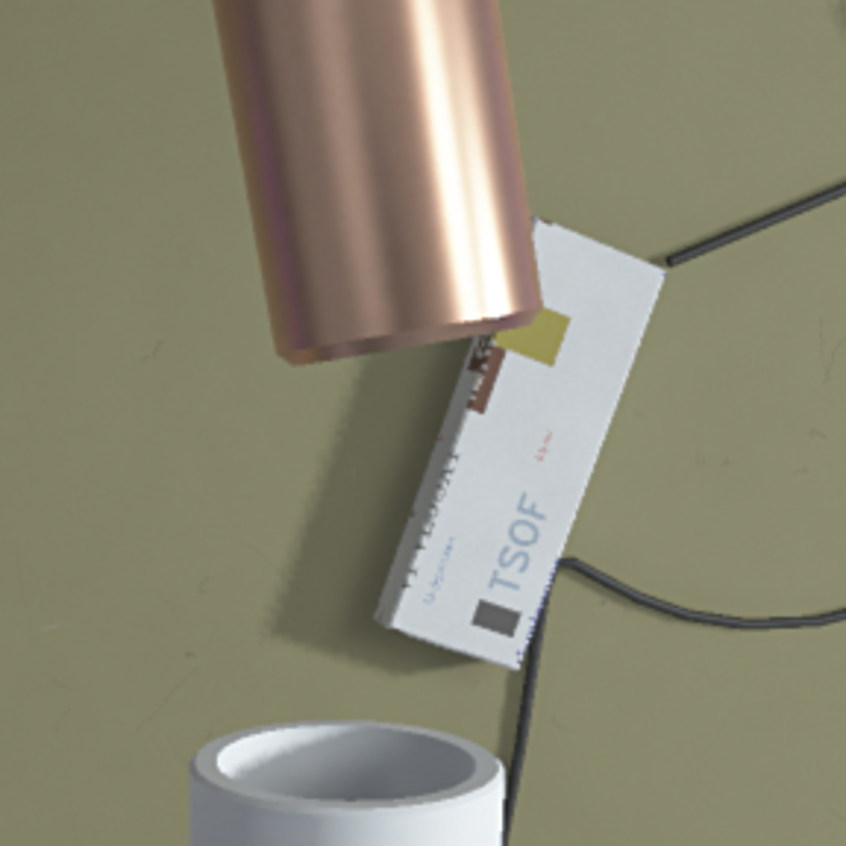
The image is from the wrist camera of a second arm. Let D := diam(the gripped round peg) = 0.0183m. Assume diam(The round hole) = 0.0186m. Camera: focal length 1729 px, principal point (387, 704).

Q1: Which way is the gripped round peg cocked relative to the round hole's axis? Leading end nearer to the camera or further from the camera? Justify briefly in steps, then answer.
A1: If it were straight, the gripped round peg would be seen about 87° from end-on
It's seen about 90° from end-on
Its back end leans 90 - 87 = 3° further from the camera, so its leading end points nearer to the camera
Answer: Nearer

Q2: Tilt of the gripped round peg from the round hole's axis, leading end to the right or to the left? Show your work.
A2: Leading end at (411, 346)
20 mm back along its center line: (360, 36)
If it were straight, that would be at (421, 30)
The difference has a component of 60.2 px to the left
At about 15.42 px/mm, that's 60.2 / 15.42 = 3.9 mm
Its back end leans asin(3.9 / 20) = 11° that way, so its leading end points to the right
Answer: Right

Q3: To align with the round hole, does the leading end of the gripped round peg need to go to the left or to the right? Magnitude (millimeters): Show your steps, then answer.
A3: Leading end at (411, 346), round hole at (347, 760)
Gap along the axis ≈ 29.2 mm
Pushed straight in, it lands at (398, 760)
Its miss has a component of 51.6 px to the right
Scale that way ≈ 13.94 px/mm
Offset = 51.6 / 13.94 = 3.7 mm
Answer: 3.7 mm left
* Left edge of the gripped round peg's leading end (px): (293, 366)
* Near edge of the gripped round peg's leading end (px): (412, 346)
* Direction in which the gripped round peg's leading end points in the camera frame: [0.17, 0.96, 0.20]
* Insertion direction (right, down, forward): [-0.03, 0.97, 0.26]
